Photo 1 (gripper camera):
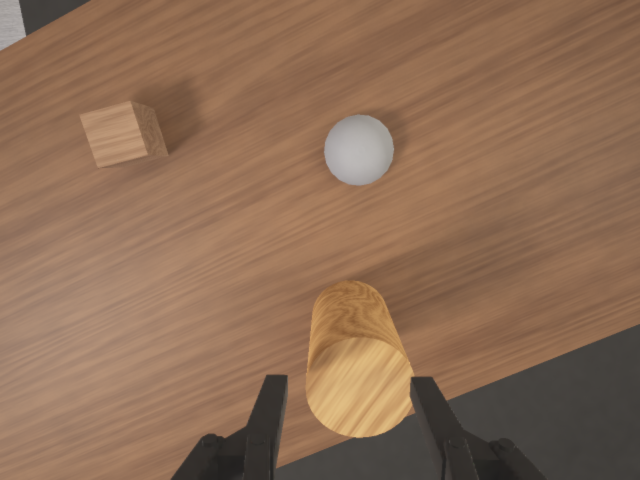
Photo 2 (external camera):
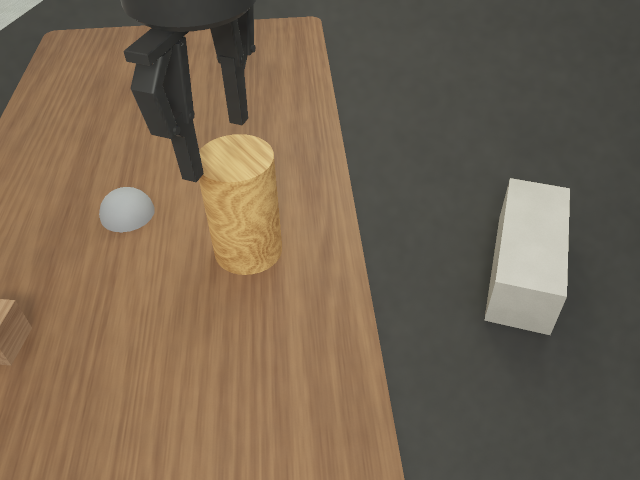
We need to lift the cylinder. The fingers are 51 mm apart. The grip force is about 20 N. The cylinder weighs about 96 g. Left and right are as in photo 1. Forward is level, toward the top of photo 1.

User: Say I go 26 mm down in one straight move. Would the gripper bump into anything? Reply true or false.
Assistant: true
